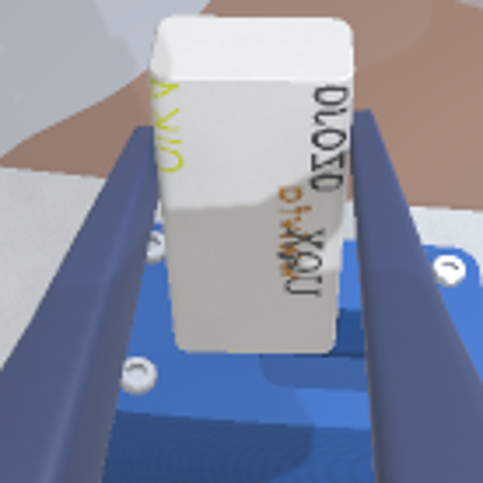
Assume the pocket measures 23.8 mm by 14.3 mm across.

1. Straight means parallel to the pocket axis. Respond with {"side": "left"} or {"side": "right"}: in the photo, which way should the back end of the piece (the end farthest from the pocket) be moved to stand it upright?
{"side": "right"}

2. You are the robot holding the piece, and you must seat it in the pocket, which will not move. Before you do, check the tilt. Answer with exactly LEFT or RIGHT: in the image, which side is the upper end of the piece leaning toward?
LEFT

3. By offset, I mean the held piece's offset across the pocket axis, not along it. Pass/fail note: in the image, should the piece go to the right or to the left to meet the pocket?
To the right

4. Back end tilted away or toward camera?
away

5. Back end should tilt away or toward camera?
toward

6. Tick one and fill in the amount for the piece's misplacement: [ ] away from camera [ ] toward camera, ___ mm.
Toward camera, 5.9 mm
